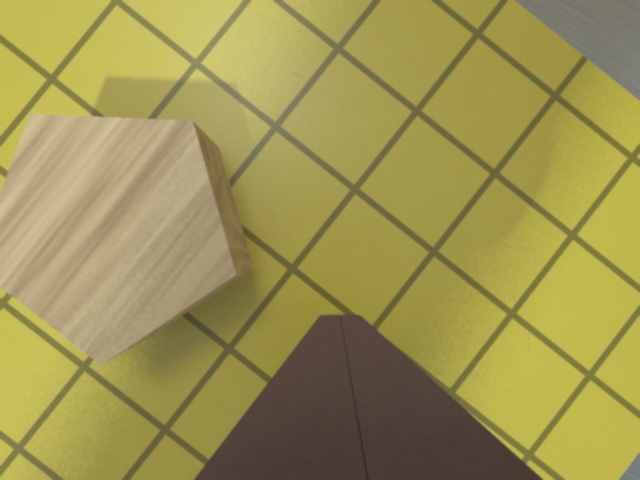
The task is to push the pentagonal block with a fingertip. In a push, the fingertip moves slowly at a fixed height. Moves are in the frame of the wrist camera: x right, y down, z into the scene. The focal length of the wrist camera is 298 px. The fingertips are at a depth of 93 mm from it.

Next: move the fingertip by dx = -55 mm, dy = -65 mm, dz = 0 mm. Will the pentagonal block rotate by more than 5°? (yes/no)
yes
